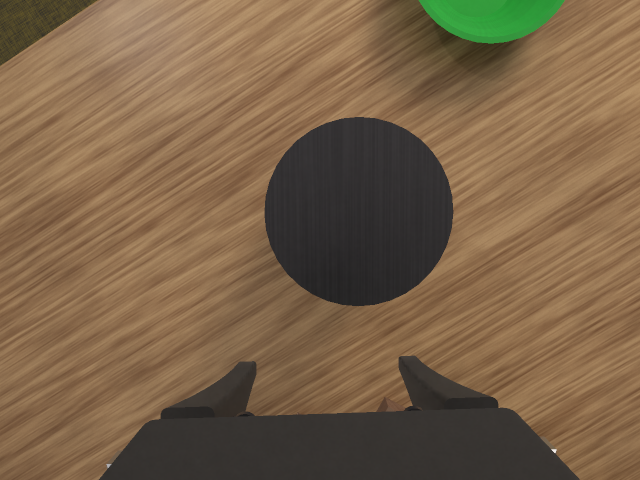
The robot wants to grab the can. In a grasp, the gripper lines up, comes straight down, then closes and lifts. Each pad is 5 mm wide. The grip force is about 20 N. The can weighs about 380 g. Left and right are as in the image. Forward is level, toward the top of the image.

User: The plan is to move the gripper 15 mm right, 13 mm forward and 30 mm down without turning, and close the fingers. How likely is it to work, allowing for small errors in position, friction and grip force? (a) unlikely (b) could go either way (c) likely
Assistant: a

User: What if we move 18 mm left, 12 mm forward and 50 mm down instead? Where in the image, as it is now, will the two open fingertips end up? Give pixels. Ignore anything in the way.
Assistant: (233, 301) and (340, 297)

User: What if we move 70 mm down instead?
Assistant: (277, 317) and (374, 313)
